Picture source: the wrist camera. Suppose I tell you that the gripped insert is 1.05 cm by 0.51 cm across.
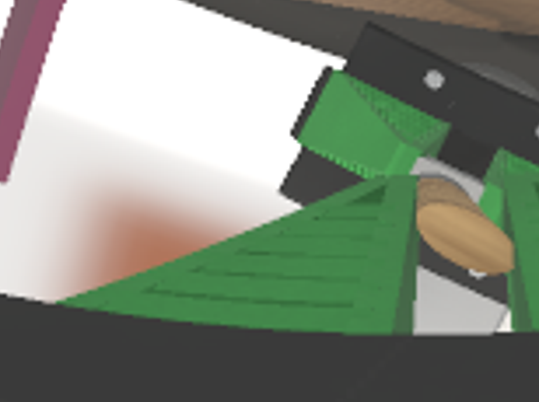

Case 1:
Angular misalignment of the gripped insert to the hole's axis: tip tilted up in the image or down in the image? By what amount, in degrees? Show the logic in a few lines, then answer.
Tip at [446, 198]
50 mm back along its center line: [462, 229]
If it were straight, that would be at [425, 225]
The difference has a component of 4.2 px down in the image
At about 9.33 px/mm, that's 4.2 / 9.33 = 0.5 mm
Its rear end leans asin(0.5 / 50) = 1° that way, so its tip points up in the image
Answer: Up, 1°
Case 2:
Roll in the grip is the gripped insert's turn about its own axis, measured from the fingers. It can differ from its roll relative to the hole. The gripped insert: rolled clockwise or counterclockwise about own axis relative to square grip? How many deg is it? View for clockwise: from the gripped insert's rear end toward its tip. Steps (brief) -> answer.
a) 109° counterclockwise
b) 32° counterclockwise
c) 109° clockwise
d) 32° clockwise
Across its tip, its midline runs from [438, 211] to [454, 185]
Square in the fingers, that would run from [446, 213] to [445, 183]
So it's rolled about 32° clockwise
Answer: d
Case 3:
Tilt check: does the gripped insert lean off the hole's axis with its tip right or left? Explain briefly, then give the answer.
Tip at [446, 198]
50 mm back along its center line: [462, 229]
If it were straight, that would be at [425, 225]
The difference has a component of 36.2 px right
At about 9.75 px/mm, that's 36.2 / 9.75 = 3.7 mm
Its rear end leans asin(3.7 / 50) = 4° that way, so its tip points left
Answer: Left
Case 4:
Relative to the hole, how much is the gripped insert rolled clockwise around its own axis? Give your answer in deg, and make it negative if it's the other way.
4
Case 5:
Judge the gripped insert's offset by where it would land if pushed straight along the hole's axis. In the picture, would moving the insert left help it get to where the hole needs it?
Yes
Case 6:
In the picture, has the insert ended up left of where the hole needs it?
No
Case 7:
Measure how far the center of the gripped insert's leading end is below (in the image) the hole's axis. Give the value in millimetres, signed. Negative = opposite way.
0.0
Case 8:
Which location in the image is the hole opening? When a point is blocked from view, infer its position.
[442, 191]
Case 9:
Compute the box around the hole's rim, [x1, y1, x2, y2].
[414, 172, 470, 210]
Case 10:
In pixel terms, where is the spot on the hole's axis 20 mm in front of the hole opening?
[436, 197]
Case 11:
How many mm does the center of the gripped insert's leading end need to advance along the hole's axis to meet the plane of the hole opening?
Hard to tell when looking along the axis: roughly 9 to 26 mm. A look from the side would help.
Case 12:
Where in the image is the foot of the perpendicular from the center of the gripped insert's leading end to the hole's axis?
[435, 198]
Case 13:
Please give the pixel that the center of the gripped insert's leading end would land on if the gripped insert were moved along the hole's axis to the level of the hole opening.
[451, 191]
